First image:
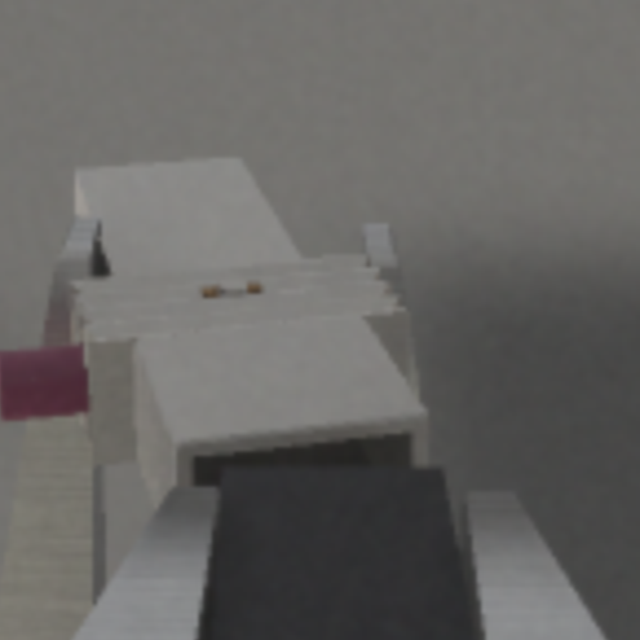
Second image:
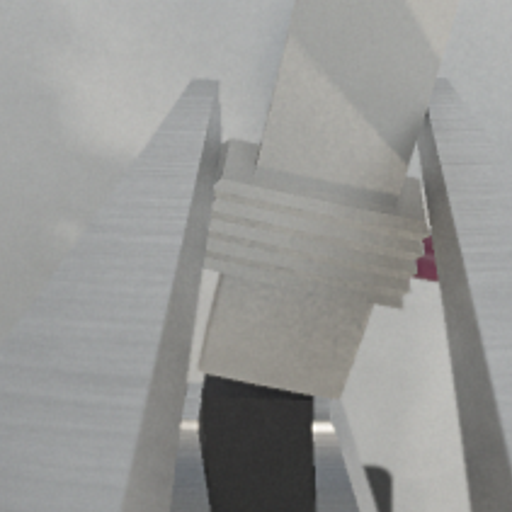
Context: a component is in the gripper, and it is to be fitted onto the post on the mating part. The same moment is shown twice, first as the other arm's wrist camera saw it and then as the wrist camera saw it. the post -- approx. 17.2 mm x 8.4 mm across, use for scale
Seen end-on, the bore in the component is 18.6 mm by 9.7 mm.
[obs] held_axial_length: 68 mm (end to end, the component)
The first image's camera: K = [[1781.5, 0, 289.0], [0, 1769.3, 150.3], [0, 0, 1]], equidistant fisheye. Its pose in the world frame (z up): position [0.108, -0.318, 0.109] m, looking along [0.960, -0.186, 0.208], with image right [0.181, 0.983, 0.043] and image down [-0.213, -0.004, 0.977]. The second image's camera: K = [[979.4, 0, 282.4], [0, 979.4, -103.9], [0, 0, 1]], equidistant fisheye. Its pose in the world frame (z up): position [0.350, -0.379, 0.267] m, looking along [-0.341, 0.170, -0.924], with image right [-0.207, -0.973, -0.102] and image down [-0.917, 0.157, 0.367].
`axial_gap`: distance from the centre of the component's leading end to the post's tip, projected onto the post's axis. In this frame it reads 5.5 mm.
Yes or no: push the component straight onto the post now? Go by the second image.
No. Tilt the component's rear end 14° to the left and 3° nearer to the camera, pivoting on its leading end. Shift the component 2 mm to the left and 1 mm further from the camera. Then slide it straight on.
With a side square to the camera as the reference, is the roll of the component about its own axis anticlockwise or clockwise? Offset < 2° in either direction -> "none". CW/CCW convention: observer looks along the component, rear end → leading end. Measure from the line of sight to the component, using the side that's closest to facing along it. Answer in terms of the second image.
anticlockwise
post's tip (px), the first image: (332, 513)
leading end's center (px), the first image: (303, 495)
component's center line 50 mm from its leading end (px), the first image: (187, 254)
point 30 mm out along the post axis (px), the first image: (323, 363)
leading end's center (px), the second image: (271, 361)
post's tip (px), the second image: (258, 379)
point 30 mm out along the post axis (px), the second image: (252, 229)
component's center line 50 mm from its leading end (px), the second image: (355, 71)
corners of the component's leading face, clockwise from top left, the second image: (206, 321), (341, 348), (341, 401), (196, 372)
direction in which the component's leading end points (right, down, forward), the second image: [-0.22, 0.95, 0.23]
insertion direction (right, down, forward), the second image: [0.02, 0.96, 0.29]
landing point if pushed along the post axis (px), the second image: (272, 385)
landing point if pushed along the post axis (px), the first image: (304, 527)
